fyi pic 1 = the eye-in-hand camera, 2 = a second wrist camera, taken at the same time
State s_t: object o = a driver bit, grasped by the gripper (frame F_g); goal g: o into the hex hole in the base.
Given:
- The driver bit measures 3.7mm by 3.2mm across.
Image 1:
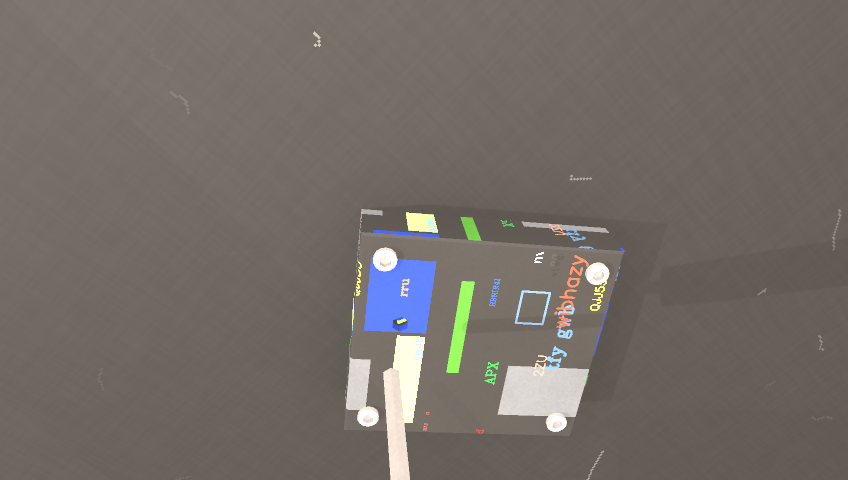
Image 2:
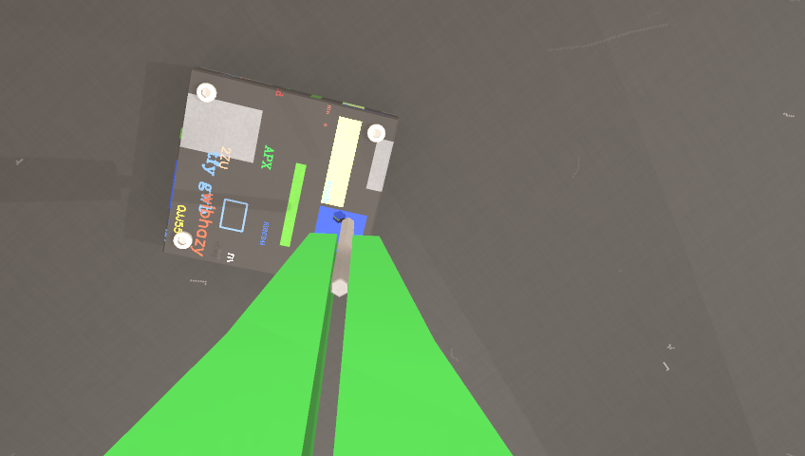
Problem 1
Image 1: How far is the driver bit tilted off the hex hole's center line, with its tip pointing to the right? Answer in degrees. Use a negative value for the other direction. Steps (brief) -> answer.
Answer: Tip at (391, 374)
20 mm back along its center line: (397, 449)
If it were straight, that would be at (396, 446)
The difference has a component of 1.5 px to the right
At about 5.69 px/mm, that's 1.5 / 5.69 = 0.3 mm
Its back end leans asin(0.3 / 20) = 1° that way, so its tip points to the left
Answer: -1

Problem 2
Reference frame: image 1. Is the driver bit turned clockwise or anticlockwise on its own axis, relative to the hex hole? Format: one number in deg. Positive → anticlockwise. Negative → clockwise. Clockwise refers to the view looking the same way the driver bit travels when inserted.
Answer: 10

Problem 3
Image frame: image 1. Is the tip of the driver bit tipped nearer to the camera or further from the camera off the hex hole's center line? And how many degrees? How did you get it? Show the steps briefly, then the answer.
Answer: If it were straight, the driver bit would be seen about 38° from end-on
It's seen about 40° from end-on
Its back end leans 40 - 38 = 2° further from the camera, so its tip points nearer to the camera
Answer: 2° nearer

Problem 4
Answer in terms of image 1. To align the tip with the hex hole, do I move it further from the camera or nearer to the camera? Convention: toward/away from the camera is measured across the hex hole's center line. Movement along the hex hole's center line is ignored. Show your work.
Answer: Image 1: tip at (391, 374), hex hole at (400, 324)
Image 2: tip at (348, 223), hex hole at (339, 217)
Let g be the gap along the axis, d the offset away from image 1's camera, and s the offset to the right in image 1
s ≈ -2.8 mm
In image 1 it looks 9.9 mm out along the axis: 0.56 g + 0.83 d + 0.01 s = 9.9
In image 2 it looks 1.5 mm out along the axis: 0.25 g - 0.97 d + 0.08 s = 1.5
Solving: g = 14.7 mm, d = 2.0 mm
Answer: nearer
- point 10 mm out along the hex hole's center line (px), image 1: (402, 350)
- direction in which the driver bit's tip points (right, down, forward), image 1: [-0.11, -0.46, 0.88]
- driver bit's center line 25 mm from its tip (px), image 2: (345, 247)
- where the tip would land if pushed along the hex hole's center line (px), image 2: (349, 210)
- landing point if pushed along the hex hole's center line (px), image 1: (388, 332)

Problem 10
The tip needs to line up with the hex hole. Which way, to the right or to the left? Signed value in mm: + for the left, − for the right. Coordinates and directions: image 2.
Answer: 2.9

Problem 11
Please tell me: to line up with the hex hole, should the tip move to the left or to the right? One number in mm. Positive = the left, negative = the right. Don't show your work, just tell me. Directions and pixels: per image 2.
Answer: 2.9

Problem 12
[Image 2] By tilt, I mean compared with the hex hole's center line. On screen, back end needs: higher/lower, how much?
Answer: Lower, 2°

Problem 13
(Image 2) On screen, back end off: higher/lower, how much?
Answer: Higher, 2°
